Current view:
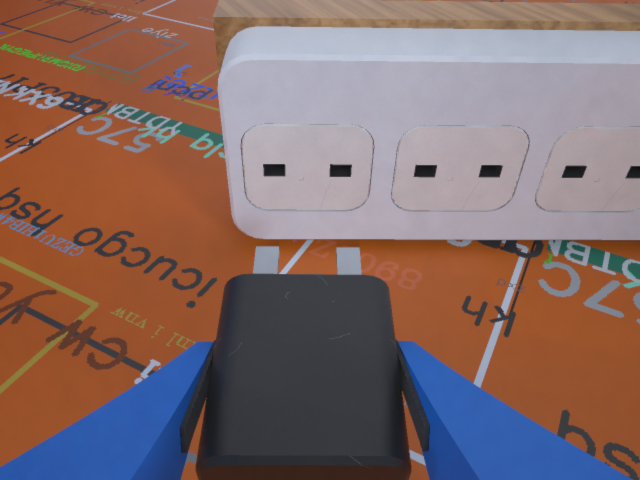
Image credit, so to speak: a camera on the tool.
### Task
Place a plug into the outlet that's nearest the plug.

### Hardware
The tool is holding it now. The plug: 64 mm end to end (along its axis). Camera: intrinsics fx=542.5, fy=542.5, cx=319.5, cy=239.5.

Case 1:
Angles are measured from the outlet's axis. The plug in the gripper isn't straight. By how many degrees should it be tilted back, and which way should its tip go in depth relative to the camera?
3.1°, tip away from the camera
